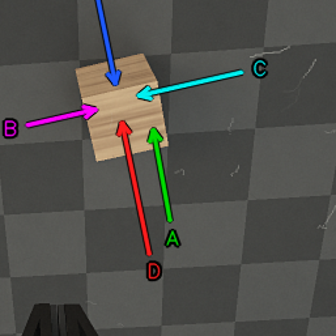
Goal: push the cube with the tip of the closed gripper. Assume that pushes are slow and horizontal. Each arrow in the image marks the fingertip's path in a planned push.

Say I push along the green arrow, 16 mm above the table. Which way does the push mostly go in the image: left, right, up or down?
up

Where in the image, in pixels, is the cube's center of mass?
[120, 106]

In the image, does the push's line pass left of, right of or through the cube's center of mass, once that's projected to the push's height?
Right of it

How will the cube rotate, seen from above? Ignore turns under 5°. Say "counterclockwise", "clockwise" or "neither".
counterclockwise
